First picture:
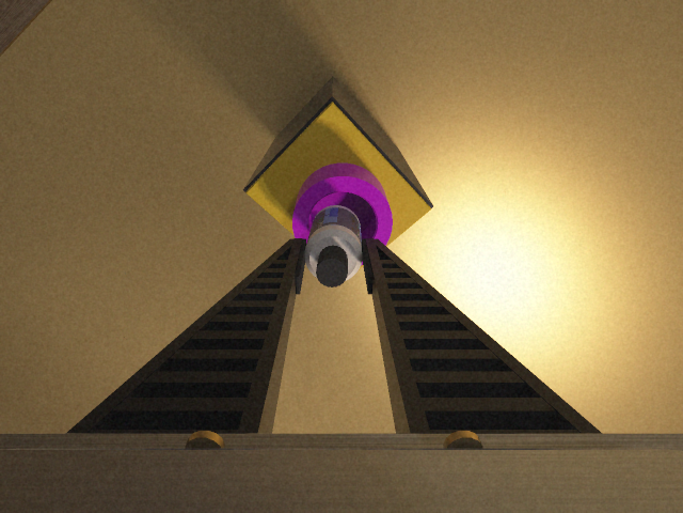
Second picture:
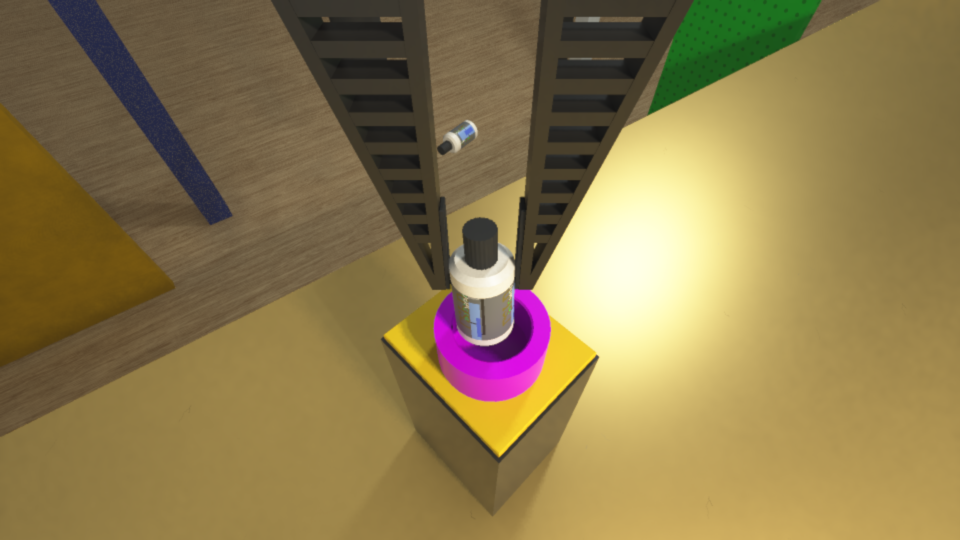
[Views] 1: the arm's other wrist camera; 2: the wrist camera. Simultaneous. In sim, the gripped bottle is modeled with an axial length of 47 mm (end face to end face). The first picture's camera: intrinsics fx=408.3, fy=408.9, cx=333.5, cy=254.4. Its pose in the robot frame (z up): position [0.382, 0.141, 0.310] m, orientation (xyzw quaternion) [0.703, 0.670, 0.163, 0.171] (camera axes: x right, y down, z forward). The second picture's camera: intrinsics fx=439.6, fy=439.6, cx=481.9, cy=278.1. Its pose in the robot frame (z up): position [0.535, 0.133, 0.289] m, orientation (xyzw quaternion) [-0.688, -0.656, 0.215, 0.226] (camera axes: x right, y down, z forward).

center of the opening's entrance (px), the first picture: (342, 225)
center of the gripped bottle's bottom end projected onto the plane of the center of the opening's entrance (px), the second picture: (485, 326)
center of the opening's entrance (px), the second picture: (492, 324)
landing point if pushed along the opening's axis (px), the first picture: (336, 226)
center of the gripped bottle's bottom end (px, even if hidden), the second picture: (485, 324)
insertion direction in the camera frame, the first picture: [0.00, -0.46, 0.89]
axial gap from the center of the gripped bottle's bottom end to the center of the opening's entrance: 1 mm
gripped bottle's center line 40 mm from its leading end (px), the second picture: (480, 247)
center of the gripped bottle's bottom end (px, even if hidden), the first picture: (336, 227)
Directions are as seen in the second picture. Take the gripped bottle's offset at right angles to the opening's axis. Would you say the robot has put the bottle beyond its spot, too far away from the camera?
No
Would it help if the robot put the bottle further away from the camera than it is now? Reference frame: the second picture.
Yes
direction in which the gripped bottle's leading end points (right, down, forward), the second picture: [0.04, 0.66, 0.75]
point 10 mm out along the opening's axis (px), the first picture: (342, 234)
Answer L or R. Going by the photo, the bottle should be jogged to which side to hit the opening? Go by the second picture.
R
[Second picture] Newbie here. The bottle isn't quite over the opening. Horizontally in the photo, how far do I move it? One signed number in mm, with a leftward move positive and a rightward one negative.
-3 mm
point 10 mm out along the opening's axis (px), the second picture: (492, 310)
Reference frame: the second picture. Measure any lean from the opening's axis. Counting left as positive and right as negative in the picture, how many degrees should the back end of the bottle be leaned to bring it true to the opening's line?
-2°
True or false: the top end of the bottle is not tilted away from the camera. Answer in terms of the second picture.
False
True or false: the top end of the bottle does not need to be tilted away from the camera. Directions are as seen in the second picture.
True
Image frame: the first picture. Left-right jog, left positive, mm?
-3 mm
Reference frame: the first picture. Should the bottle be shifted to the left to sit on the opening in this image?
No
